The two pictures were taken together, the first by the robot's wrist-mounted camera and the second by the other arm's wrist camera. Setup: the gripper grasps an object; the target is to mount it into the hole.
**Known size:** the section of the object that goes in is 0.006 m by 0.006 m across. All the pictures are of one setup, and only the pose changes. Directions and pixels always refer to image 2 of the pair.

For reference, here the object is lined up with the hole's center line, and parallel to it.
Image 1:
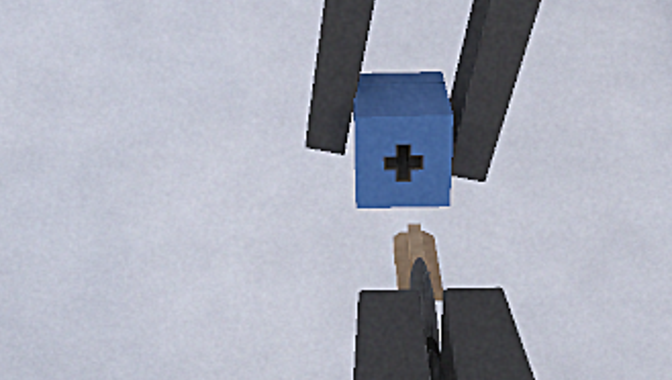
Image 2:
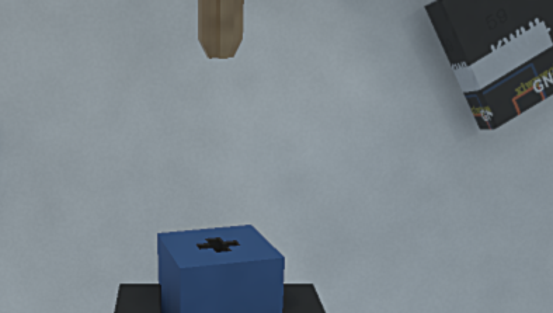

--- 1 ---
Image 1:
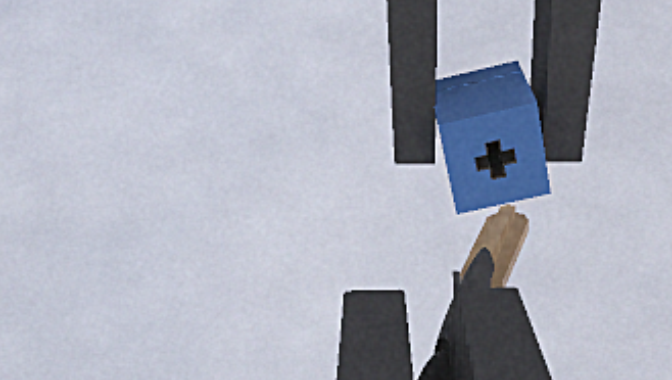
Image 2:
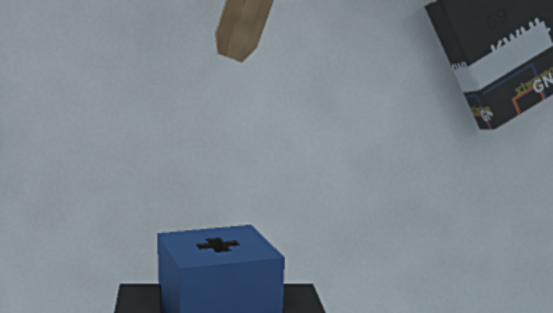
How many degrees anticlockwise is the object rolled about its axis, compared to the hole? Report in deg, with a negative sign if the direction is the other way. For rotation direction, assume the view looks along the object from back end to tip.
-8.6
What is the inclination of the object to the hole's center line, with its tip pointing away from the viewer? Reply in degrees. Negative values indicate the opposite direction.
-8.5
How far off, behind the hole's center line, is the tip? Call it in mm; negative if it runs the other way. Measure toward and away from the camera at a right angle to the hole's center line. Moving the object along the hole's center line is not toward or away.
-2
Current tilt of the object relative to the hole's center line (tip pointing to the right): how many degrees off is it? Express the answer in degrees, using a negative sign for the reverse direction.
-19.2
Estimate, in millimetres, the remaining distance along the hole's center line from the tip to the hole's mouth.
28 mm

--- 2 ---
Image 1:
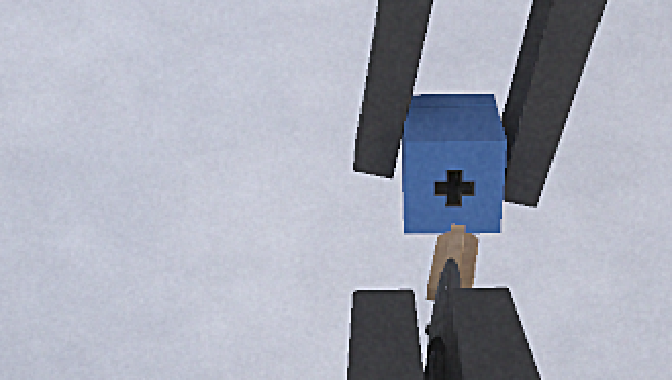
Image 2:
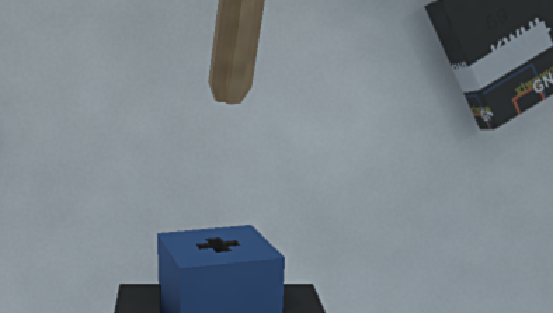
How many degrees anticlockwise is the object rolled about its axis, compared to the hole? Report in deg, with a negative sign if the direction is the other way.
0.0
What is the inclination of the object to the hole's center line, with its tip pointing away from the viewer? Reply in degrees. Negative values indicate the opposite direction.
-2.0
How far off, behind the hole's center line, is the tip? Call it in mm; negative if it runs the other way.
-2
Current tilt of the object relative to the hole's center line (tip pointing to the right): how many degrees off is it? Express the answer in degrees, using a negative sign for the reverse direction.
-7.3
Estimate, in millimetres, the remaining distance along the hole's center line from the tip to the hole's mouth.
22 mm

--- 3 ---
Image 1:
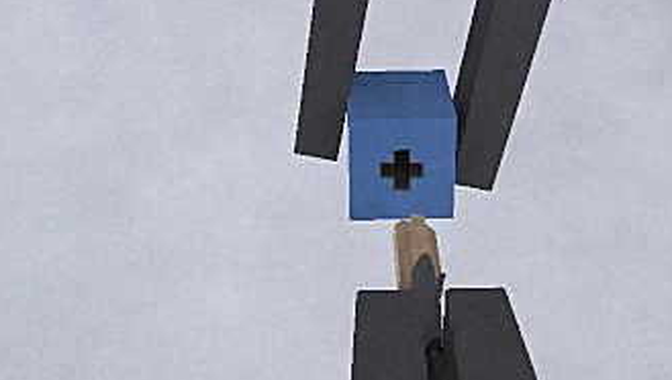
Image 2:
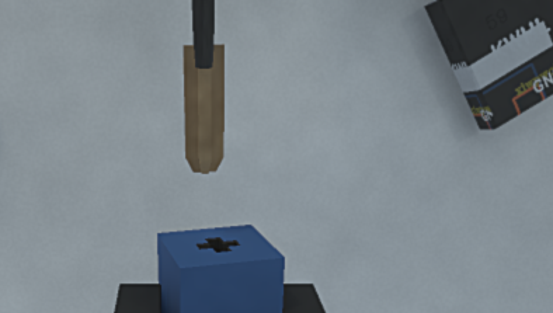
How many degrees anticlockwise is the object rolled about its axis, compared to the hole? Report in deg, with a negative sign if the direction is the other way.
-12.3
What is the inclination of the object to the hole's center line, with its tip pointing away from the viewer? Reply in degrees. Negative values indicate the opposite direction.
-2.4
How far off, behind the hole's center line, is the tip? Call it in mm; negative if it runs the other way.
4
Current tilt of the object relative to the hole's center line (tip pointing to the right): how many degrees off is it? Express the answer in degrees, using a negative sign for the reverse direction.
0.7
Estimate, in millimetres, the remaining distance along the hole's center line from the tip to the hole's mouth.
11 mm

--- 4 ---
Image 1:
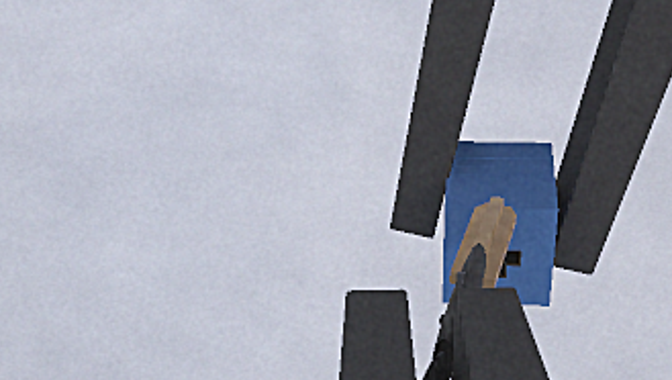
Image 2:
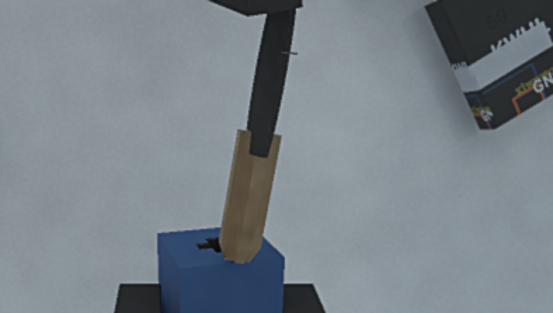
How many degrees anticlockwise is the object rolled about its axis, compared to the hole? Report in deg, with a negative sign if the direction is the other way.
-3.9
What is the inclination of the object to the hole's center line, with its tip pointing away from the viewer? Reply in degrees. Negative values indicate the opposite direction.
-7.7
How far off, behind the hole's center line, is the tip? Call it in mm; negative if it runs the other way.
-8
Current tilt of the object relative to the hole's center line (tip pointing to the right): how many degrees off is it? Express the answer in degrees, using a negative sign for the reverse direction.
-8.7
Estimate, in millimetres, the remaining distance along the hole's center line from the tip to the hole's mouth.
1 mm
